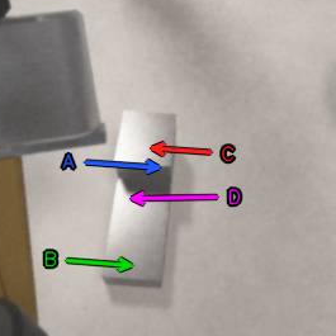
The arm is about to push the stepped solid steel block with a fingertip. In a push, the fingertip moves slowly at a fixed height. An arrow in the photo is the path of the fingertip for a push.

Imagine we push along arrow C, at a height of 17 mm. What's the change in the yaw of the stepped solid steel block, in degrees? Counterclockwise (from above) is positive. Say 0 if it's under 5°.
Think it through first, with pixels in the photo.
The push goes from (210, 152) to (153, 148).
In the photo, it goes mostly left.
The center of mass is at (144, 184).
The push's line passes above the center of mass.
Pushing left, above the center of mass, turns it counterclockwise.
Answer: 21
